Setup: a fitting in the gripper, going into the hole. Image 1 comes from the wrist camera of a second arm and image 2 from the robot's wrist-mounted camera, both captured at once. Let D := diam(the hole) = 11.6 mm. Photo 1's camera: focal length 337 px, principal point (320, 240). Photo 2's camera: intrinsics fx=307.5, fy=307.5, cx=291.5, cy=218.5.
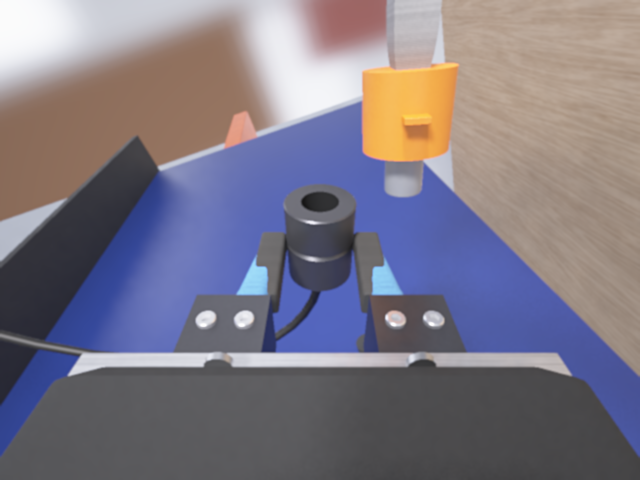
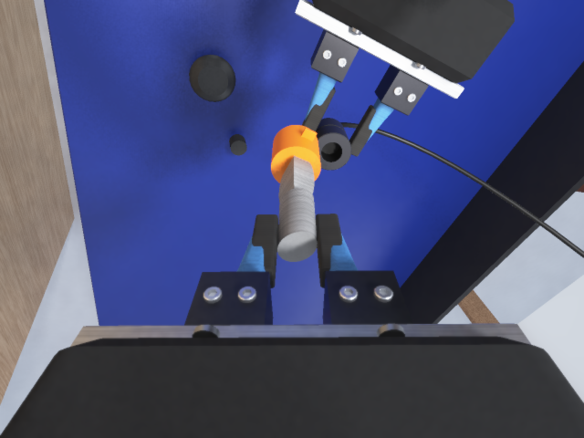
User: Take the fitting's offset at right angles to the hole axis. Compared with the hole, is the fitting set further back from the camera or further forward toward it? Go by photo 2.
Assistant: Further forward
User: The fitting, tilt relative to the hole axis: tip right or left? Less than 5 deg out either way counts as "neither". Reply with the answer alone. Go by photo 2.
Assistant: neither
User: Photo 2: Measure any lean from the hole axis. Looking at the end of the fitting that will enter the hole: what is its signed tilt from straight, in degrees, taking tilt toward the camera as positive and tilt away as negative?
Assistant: 10°
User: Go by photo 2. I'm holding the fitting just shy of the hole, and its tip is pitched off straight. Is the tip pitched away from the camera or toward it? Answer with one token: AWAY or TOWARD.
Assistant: TOWARD
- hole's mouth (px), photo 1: (320, 201)
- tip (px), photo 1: (402, 190)
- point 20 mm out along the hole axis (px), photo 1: (320, 136)
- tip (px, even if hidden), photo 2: (295, 133)
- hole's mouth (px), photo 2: (331, 152)
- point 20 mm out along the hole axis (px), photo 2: (335, 167)
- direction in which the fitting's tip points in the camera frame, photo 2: [0.00, -0.69, 0.72]
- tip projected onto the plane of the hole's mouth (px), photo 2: (295, 130)
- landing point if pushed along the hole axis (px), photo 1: (399, 207)
